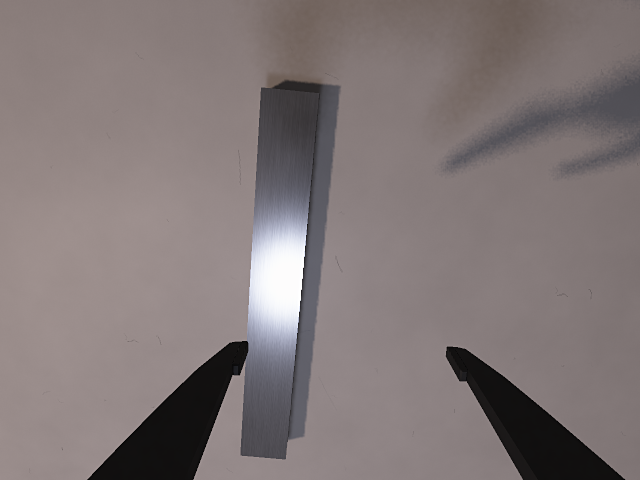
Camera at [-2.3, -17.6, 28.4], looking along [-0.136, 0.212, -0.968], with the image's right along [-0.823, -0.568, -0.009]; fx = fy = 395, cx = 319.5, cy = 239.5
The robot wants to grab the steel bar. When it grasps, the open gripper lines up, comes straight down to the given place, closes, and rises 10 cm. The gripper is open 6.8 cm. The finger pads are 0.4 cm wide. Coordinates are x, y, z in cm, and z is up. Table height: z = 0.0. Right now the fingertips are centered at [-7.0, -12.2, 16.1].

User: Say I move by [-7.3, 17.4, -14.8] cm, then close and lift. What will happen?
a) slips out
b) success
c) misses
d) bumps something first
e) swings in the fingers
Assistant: c

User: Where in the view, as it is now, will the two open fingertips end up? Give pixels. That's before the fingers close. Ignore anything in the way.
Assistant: [244, 454] and [326, 456]

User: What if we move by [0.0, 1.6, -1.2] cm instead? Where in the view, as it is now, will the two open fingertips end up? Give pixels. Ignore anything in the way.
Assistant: [232, 360] and [409, 365]

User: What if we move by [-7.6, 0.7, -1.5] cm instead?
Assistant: [403, 434] and [568, 438]

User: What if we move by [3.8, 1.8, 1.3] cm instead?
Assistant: [106, 346] and [325, 352]

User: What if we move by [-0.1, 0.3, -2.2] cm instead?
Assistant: [256, 324] and [425, 328]

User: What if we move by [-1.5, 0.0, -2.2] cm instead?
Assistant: [289, 336] and [457, 341]

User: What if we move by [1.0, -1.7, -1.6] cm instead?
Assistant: [257, 276] and [439, 281]

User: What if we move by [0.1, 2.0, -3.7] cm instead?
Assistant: [238, 334] and [390, 339]

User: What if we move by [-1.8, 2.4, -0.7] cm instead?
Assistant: [257, 406] and [436, 411]
